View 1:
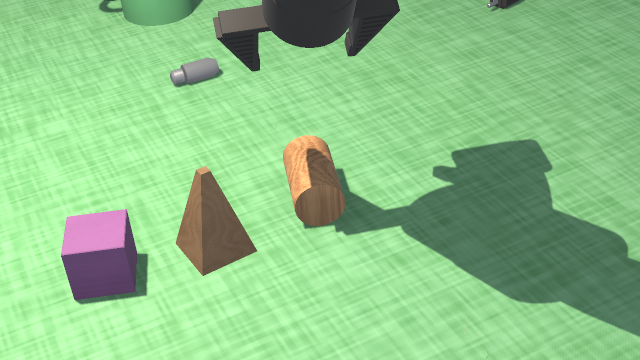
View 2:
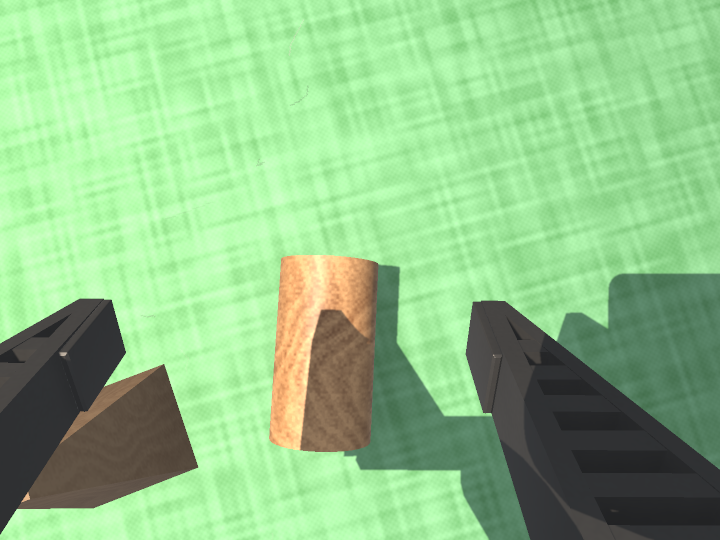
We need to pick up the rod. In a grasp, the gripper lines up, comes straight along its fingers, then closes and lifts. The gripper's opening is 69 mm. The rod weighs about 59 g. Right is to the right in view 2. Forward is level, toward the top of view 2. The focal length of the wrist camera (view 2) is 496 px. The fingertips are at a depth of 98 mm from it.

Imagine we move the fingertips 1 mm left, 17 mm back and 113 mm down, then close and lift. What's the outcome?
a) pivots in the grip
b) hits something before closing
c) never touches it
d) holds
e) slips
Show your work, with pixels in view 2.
Open fingertips: (242, 367) and (406, 368)
Their height above the table: 19 mm
Way in: clear.
The fingers overlap it by 32 mm from their tips.
Width at the pads: 41 mm
Once gripped, the pads press on it head-on.
Weight: about 59 g
Center of mass: (325, 348)
The pads can hold that.
Answer: d

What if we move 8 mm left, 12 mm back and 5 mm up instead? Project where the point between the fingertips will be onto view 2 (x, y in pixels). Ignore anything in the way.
(245, 391)

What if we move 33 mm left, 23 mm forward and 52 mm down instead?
(209, 252)
